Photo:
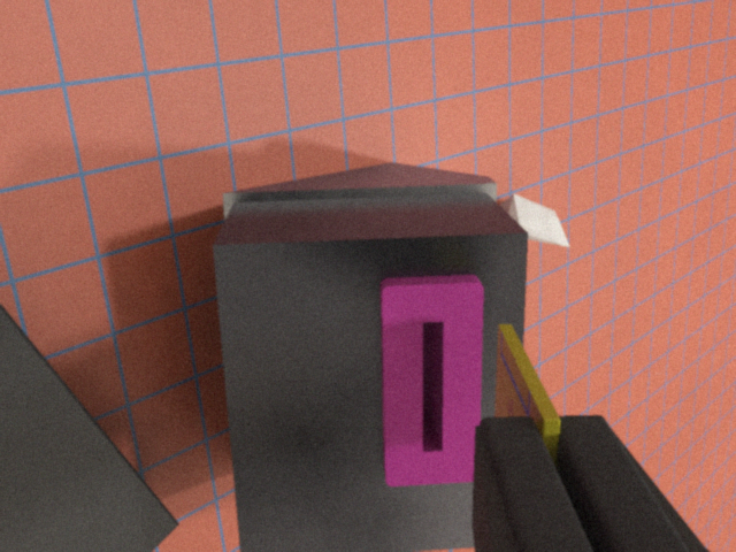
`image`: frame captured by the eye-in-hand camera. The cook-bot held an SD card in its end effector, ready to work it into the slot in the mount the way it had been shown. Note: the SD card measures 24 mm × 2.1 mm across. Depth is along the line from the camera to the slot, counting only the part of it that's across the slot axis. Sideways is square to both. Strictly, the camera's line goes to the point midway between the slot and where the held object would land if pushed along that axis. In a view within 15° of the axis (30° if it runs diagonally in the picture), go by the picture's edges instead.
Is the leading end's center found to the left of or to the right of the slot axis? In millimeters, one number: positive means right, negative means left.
11.0
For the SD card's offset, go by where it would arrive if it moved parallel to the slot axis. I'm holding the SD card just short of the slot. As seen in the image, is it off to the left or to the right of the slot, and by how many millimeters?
To the right, 11.0 mm
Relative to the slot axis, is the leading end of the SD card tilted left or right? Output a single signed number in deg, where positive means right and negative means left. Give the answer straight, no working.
3
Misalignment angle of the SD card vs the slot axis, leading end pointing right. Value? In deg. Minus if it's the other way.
3
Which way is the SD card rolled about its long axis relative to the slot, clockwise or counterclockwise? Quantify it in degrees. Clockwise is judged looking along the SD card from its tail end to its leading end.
clockwise, 1°
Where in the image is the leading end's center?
(501, 390)
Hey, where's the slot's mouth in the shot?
(432, 388)
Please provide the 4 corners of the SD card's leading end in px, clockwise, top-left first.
(498, 323), (511, 323), (505, 452), (492, 452)
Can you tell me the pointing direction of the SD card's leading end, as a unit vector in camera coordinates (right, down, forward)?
[-0.02, -0.31, 0.95]
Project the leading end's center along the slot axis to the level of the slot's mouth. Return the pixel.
(491, 369)
